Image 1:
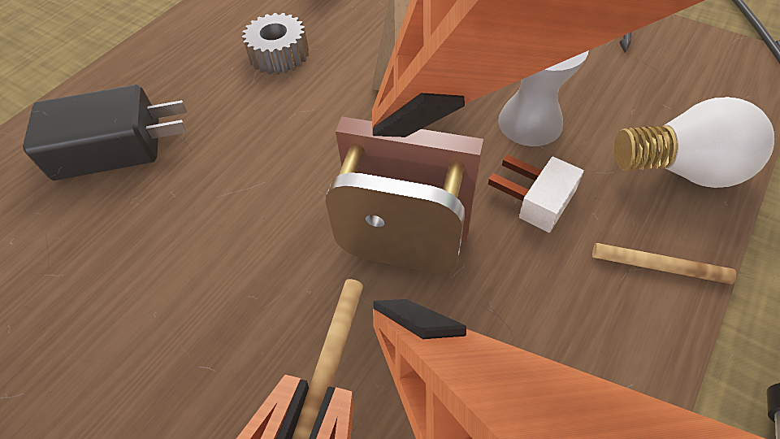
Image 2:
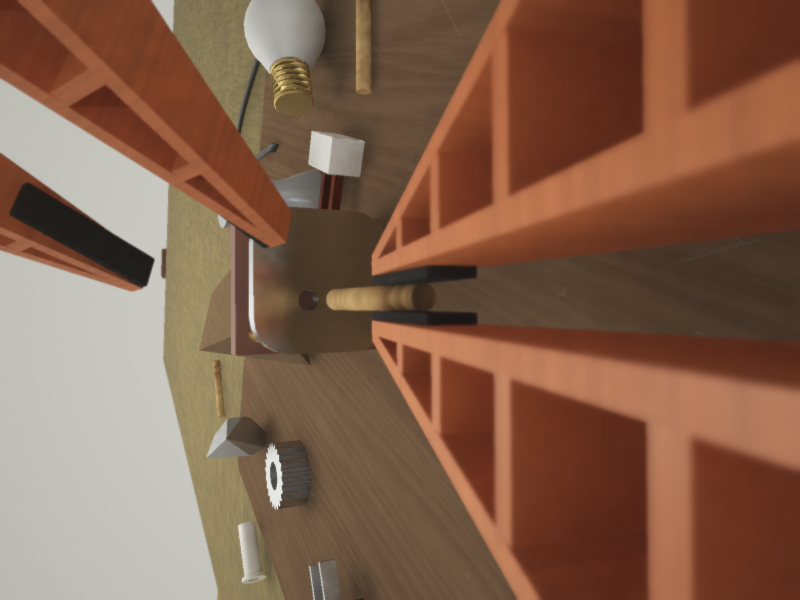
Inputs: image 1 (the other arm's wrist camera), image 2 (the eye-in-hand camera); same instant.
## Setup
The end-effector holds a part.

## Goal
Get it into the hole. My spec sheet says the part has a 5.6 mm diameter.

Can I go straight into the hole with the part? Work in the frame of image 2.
Yes. It's lined up and straight, so guide it straight in.
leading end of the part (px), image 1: (354, 283)
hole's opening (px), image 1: (375, 221)
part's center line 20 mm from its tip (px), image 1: (333, 345)
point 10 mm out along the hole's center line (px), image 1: (366, 246)
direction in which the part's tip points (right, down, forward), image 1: [0.25, -0.80, 0.54]
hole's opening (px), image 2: (308, 300)
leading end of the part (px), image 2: (336, 299)
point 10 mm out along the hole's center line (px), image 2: (319, 300)
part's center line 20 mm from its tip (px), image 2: (366, 298)
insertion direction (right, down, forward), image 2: [-0.45, 0.01, 0.90]
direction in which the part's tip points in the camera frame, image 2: [-0.45, 0.01, 0.89]
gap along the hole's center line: 24 mm
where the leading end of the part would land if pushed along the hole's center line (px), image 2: (308, 300)
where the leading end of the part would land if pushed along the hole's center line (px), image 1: (374, 220)
